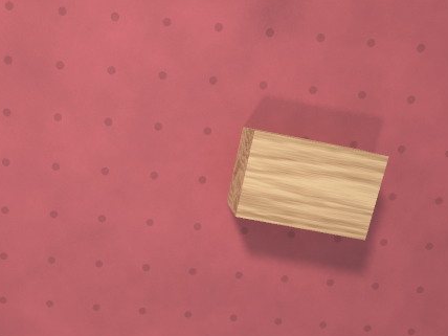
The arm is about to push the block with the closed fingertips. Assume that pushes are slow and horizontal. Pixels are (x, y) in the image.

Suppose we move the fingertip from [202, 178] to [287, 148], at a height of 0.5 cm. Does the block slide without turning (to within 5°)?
No
